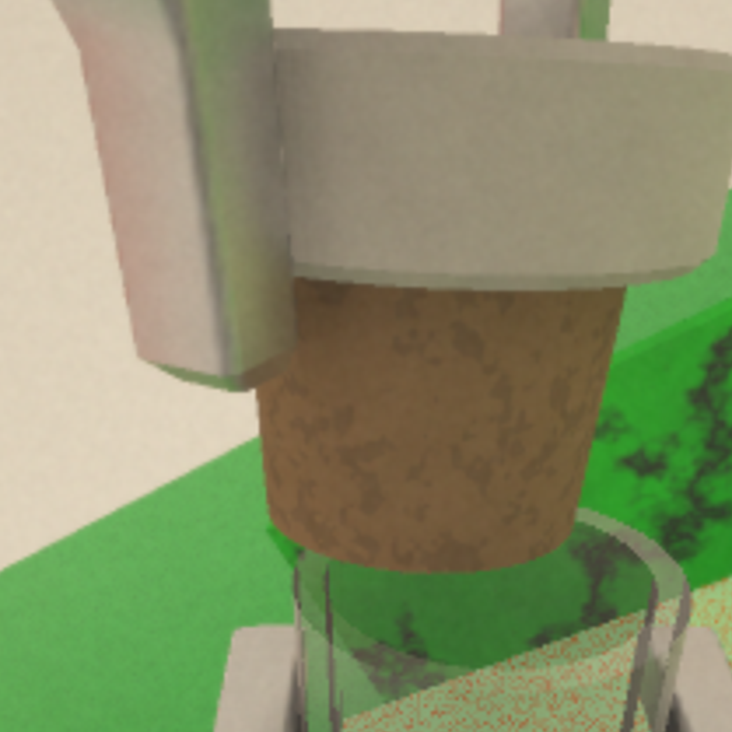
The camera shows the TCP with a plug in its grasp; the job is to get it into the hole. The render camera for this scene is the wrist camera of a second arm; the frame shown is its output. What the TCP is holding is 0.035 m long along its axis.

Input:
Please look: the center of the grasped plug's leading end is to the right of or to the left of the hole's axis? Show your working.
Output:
Leading end at (420, 507), hole at (488, 574)
Gap along the axis ≈ 5.3 mm
Pushed straight in, it lands at (419, 558)
Its miss has a component of 70.5 px left
Scale that way ≈ 10.85 px/mm
Offset = 70.5 / 10.85 = 6.5 mm
=> Left

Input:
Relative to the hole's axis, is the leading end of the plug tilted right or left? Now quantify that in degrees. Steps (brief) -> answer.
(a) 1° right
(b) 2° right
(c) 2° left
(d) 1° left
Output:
Leading end at (420, 507)
30 mm back along its center line: (443, 123)
If it were straight, that would be at (430, 124)
The difference has a component of 12.3 px right
At about 13.74 px/mm, that's 12.3 / 13.74 = 0.9 mm
Its back end leans asin(0.9 / 30) = 2° that way, so its leading end points left
=> c

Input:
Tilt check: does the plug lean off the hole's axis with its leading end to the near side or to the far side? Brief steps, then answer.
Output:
If it were straight, the plug would be seen about 65° from end-on
It's seen about 68° from end-on
Its back end leans 68 - 65 = 3° to the far side, so its leading end points to the near side
=> Near side

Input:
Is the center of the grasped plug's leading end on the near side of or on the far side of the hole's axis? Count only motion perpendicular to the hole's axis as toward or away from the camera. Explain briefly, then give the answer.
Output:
Leading end at (420, 507), hole at (488, 574)
Gap along the axis ≈ 5.3 mm
Pushed straight in, it lands at (419, 558)
Its miss has a component of 13.3 px to the far side
Scale that way ≈ 5.26 px/mm
Offset = 13.3 / 5.26 = 2.5 mm
=> Far side
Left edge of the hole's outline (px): (325, 567)
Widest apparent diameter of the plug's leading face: 306 px
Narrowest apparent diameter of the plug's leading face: 115 px
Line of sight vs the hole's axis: 61°
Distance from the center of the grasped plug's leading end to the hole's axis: 7.0 mm
